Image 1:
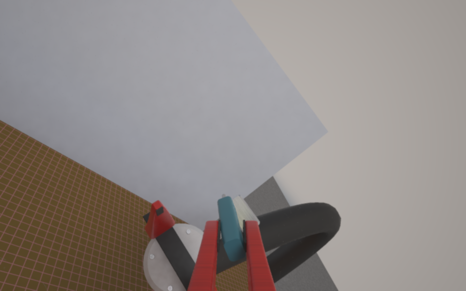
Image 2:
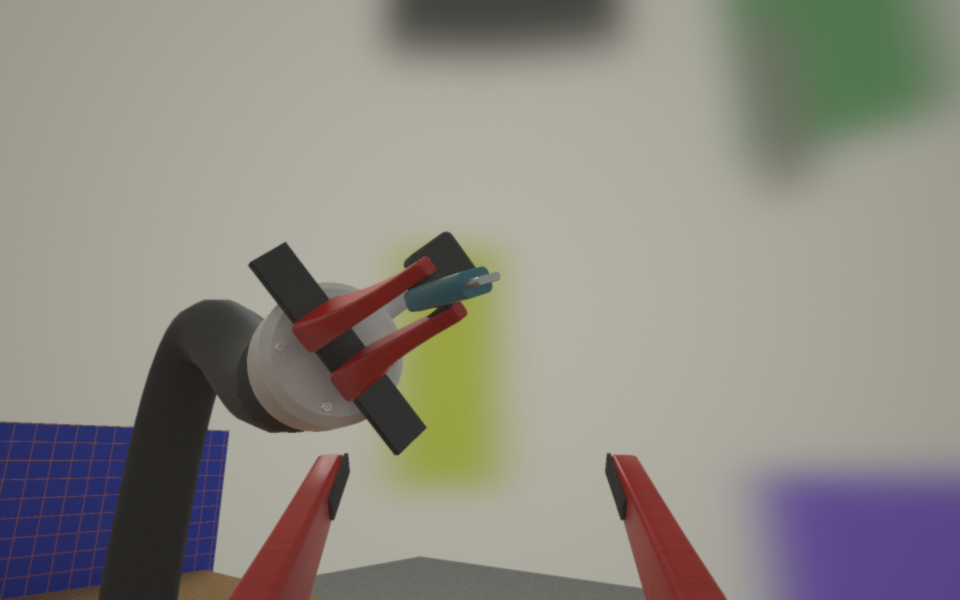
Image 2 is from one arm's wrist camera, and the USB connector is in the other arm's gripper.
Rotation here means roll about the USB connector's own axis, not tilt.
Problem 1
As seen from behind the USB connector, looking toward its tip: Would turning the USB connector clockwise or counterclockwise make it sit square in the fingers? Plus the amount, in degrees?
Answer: clockwise, 19°

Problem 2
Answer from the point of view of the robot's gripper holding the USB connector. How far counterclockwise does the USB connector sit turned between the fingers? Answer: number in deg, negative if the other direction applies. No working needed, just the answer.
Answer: 19
